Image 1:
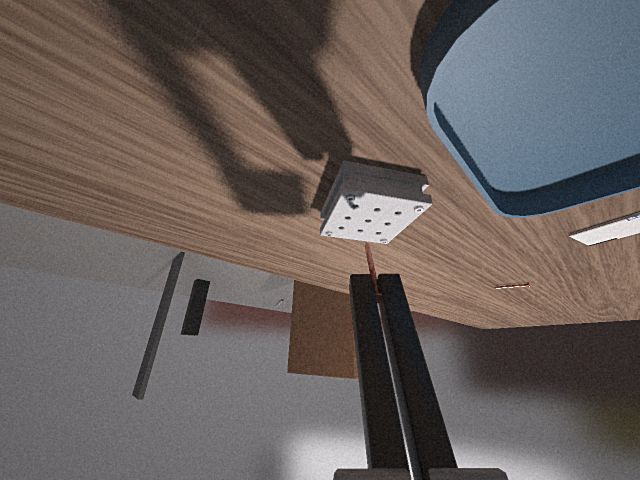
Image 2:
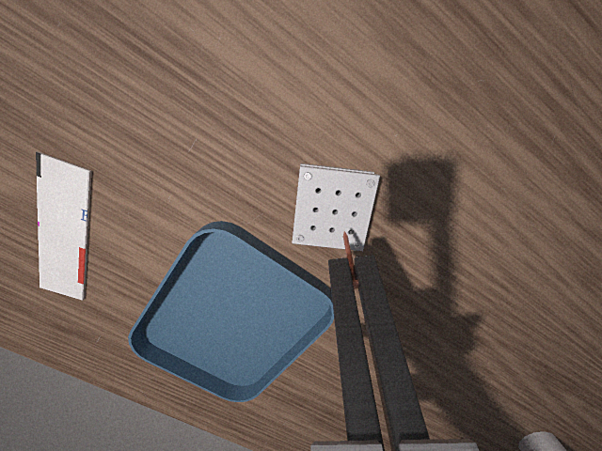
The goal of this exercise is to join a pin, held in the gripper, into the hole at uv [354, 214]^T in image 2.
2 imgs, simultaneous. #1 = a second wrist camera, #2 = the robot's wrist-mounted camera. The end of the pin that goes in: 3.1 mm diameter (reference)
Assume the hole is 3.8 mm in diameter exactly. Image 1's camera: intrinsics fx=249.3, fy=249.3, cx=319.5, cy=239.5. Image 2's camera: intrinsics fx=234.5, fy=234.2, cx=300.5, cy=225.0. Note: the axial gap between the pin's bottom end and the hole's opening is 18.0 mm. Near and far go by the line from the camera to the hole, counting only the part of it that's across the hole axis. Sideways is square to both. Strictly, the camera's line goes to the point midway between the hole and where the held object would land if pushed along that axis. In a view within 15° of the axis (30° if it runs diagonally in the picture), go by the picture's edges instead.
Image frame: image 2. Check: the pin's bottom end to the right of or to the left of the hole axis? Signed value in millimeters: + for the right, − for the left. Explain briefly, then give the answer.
Leading end at (344, 231), hole at (354, 214)
Gap along the axis ≈ 18.0 mm
Pushed straight in, it lands at (340, 221)
Its miss has a component of 15.9 px to the left
Scale that way ≈ 1.45 px/mm
Offset = 15.9 / 1.45 = 11.0 mm
Final answer: -11.0
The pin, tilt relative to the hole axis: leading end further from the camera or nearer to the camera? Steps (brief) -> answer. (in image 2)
Leading end at (344, 231)
30 mm back along its center line: (351, 269)
If it were straight, that would be at (353, 253)
The difference has a component of 16.6 px further from the camera
At about 1.66 px/mm, that's 16.6 / 1.66 = 10.0 mm
Its rear end leans asin(10.0 / 30) = 19° that way, so its leading end points nearer to the camera
Final answer: Nearer
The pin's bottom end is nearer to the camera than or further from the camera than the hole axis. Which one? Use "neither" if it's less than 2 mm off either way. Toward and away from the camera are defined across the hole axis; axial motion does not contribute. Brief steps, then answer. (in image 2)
Image 2: leading end at (344, 231), hole at (354, 214)
Image 1: leading end at (366, 241), hole at (347, 218)
Let g be the gap along the axis, d the offset away from image 2's camera, and s the offset to the right in image 2
s ≈ -11.0 mm
In image 2 it looks 5.8 mm out along the axis: 0.37 g + 0.93 d + 0.08 s = 5.8
In image 1 it looks 13.9 mm out along the axis: 0.86 g - 0.49 d + 0.13 s = 13.9
Solving: g = 17.9 mm, d = 0.1 mm
Final answer: neither
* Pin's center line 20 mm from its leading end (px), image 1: (371, 267)
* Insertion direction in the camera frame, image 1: [0.03, -0.90, 0.44]
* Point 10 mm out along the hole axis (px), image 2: (357, 219)
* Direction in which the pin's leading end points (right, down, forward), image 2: [0.00, -0.68, 0.74]
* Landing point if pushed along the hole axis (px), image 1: (364, 215)
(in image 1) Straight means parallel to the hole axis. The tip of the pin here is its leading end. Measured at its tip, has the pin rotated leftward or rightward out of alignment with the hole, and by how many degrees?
Leftward, 5°
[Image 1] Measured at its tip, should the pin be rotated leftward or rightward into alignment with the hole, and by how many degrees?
Rightward, 5°
